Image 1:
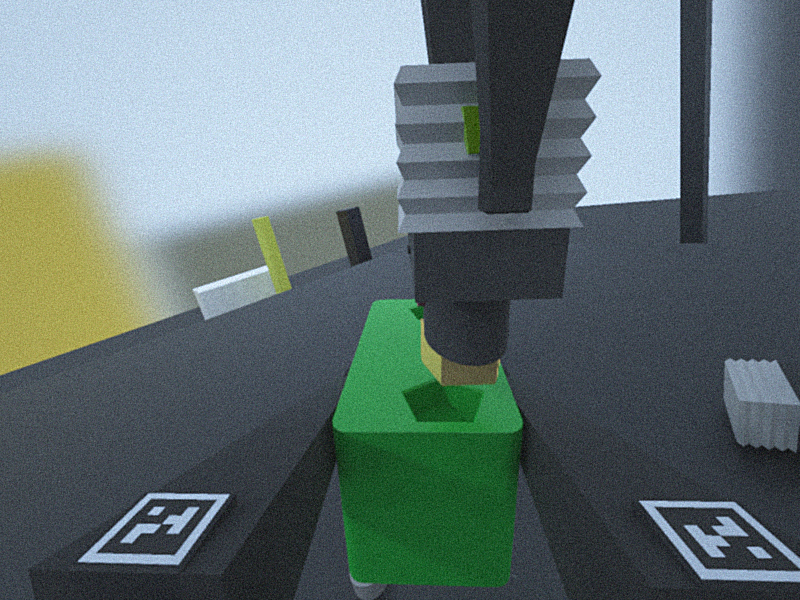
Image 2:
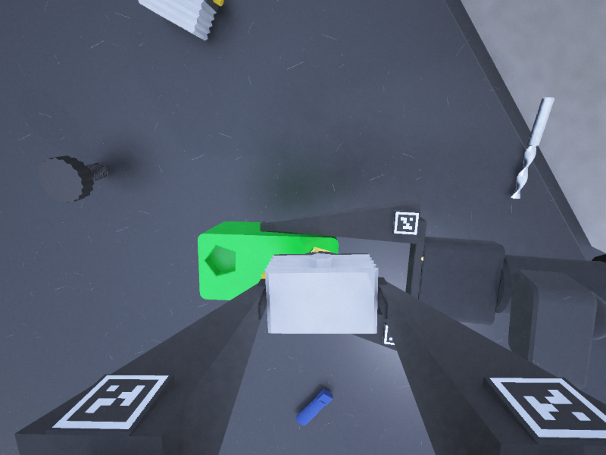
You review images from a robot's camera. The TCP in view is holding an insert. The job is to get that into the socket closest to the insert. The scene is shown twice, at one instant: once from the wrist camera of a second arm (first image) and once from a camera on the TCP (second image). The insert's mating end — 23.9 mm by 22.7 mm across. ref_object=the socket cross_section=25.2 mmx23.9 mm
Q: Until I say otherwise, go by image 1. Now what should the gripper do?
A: Roll the insert 3 deg clockwise, as seen from its rear end. Shift the insert 5.7 mm to the left and 1.4 mm further from the camera. Then slide it straight in.
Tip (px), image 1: (462, 368)
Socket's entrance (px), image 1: (443, 399)
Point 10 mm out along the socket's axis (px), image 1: (443, 370)
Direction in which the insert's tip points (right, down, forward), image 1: [0.03, 0.94, 0.33]
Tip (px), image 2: (320, 262)
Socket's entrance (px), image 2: (317, 264)
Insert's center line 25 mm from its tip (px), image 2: (320, 273)
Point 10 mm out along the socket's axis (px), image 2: (317, 268)
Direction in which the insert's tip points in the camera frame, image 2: [0.05, -0.19, 0.98]
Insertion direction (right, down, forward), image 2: [0.03, -0.20, 0.98]
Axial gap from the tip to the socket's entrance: 11.8 mm
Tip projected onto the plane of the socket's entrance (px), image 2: (319, 257)
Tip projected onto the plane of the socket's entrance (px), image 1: (462, 402)
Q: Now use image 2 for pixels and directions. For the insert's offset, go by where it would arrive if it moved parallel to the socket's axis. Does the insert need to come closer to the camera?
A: No.
